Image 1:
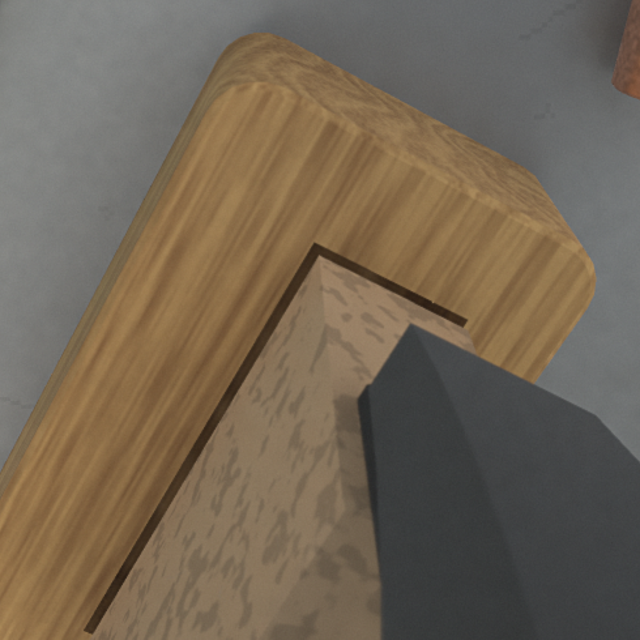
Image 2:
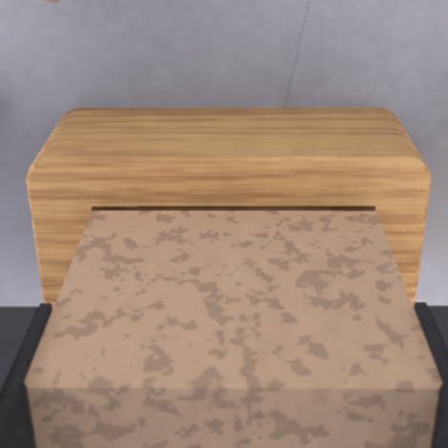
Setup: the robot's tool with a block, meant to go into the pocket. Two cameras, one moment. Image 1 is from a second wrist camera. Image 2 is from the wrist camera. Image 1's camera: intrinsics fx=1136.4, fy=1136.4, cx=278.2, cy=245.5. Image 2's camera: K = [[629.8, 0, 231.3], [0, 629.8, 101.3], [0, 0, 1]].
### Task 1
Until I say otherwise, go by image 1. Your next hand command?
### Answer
It's lined up and straight, so push it straight in.
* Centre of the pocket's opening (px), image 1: [264, 484]
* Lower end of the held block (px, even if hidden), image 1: [266, 493]
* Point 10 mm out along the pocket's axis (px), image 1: [263, 543]
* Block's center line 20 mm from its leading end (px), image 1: [265, 625]
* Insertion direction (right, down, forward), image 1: [0.00, -0.37, 0.93]
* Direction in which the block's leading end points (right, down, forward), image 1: [0.00, -0.37, 0.93]
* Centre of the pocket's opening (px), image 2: [233, 245]
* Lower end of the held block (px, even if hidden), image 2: [234, 247]
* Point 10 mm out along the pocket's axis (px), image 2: [233, 279]
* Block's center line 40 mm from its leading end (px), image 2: [232, 432]
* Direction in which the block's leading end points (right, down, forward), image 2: [0.01, -0.37, 0.93]
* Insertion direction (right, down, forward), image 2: [0.00, -0.37, 0.93]
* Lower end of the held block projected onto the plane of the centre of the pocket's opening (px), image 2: [234, 243]
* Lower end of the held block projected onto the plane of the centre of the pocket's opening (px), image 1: [267, 486]
